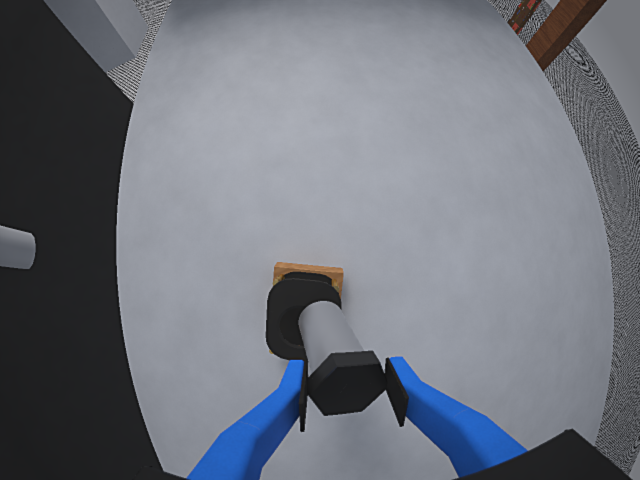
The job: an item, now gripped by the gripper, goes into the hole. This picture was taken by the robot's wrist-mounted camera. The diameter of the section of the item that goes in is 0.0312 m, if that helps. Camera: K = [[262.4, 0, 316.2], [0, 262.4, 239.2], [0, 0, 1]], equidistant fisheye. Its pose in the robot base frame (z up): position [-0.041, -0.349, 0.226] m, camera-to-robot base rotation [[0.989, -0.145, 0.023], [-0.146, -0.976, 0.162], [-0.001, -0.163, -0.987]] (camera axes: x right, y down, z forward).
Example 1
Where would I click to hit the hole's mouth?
x=300, y=327
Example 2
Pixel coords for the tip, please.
x=321, y=320
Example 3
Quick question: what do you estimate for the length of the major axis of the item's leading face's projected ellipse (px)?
45
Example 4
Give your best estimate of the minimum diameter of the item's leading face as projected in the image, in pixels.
36
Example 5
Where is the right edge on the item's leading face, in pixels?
x=342, y=320
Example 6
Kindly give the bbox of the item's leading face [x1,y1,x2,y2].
[298, 301, 342, 338]
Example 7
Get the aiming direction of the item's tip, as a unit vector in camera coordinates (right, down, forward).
[-0.20, -0.26, 0.95]
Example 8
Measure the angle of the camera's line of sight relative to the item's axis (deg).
35
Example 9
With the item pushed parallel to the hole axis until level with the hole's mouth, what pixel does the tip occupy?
x=321, y=314
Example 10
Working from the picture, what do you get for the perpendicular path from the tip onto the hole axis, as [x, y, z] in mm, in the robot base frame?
[-17.1, -8.2, -2.5]
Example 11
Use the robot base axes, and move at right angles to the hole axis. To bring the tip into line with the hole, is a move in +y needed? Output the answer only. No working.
No
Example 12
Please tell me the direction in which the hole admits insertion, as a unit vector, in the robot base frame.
[0.05, 0.20, -0.98]
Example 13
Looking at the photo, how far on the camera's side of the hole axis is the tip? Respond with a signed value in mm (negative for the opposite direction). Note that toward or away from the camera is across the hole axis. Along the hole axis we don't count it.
+12.8
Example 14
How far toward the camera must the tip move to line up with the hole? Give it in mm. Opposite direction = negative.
-12.8
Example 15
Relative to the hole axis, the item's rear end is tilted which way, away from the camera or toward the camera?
Away
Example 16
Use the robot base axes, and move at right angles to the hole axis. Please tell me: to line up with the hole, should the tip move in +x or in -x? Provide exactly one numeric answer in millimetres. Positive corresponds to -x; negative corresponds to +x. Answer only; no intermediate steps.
+17.1
